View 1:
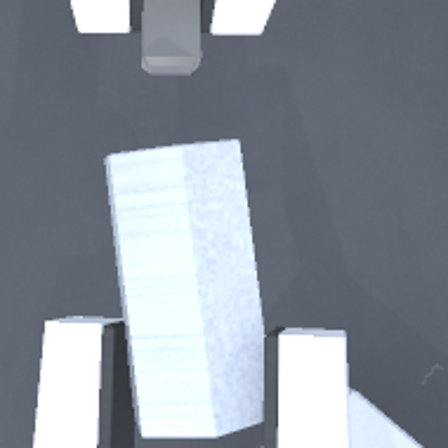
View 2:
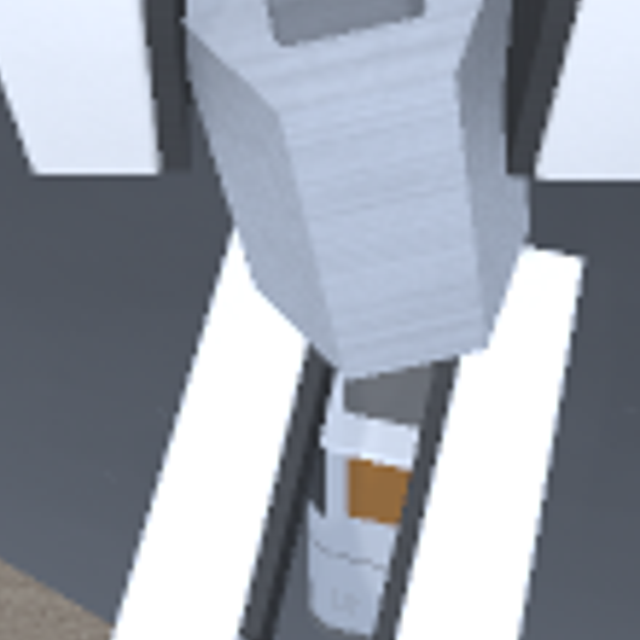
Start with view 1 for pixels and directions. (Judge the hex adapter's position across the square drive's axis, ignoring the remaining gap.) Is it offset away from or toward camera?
Toward
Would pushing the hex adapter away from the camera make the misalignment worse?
No
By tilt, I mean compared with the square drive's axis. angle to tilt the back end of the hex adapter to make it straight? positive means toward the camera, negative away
+4°
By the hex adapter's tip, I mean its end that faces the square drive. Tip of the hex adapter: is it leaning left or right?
Left.
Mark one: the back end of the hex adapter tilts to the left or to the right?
right
